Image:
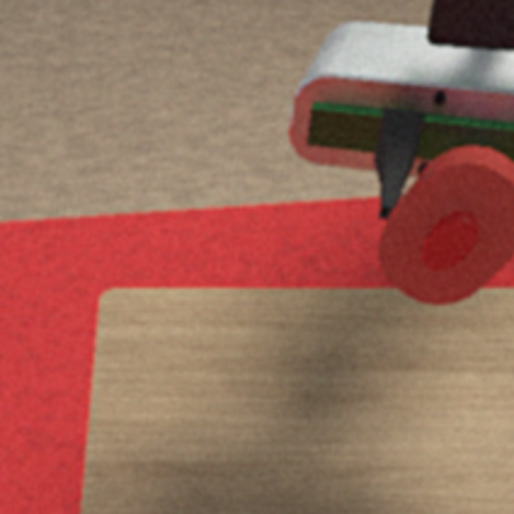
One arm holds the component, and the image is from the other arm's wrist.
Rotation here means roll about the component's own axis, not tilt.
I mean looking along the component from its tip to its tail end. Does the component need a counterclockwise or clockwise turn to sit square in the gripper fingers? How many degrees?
counterclockwise, 28 degrees

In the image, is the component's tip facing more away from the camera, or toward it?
toward

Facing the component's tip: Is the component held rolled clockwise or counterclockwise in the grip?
clockwise

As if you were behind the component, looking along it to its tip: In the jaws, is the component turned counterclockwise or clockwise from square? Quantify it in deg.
counterclockwise, 28 degrees

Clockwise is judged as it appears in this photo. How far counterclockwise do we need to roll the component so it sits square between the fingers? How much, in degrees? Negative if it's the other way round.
28
